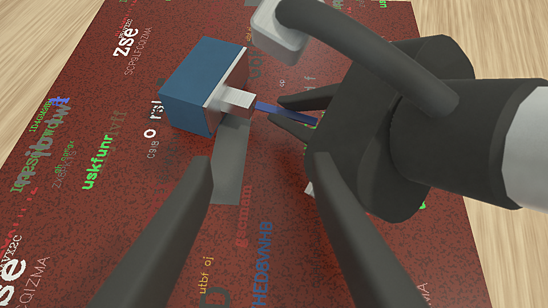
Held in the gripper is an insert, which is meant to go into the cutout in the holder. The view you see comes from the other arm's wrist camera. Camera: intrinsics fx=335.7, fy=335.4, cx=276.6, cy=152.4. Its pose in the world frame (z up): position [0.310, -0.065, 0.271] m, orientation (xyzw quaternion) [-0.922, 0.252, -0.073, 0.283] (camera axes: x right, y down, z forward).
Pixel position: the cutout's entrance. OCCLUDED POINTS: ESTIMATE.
(252, 107)

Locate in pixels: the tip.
(256, 105)

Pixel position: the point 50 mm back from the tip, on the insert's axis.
(306, 119)

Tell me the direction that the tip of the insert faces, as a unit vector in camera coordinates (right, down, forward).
[-0.94, -0.29, 0.18]

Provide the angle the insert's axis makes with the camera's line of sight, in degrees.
74°

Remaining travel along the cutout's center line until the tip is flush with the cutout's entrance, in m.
0.0025 m

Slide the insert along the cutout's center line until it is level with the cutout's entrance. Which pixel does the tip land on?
(253, 104)

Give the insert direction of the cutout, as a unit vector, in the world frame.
[-0.61, 0.79, 0.00]

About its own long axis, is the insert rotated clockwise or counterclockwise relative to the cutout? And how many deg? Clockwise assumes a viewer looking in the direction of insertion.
Hard to tell from this view: probably between 11° clockwise and 46° counterclockwise. I'd look again from closer, or from another side.

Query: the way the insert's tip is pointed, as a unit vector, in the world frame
[-0.64, 0.77, 0.02]

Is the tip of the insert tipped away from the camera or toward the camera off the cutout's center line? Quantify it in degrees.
toward, 2°

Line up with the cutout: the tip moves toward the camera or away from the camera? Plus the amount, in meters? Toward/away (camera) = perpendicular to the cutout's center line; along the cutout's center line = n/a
Can't tell exactly from this view: probably between 0.0090 m toward and 0.0040 m away. I'd look again from closer, or from another side.

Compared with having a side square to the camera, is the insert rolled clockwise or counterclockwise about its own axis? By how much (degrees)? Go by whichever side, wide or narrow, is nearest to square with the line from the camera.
Unclear from this view: probably between 44° clockwise and 12° counterclockwise. I'd look again from closer, or from another side.
